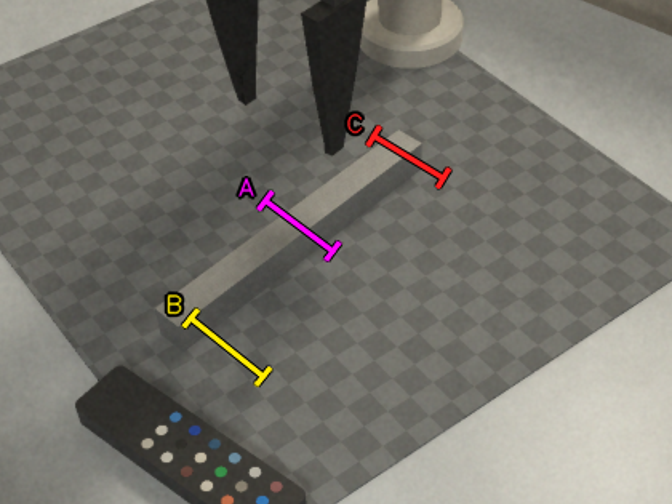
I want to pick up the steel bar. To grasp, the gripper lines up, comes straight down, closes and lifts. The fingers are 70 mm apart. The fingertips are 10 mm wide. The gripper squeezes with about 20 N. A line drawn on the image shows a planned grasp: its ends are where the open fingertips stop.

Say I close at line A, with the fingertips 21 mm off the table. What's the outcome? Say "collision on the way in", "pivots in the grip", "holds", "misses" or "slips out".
holds
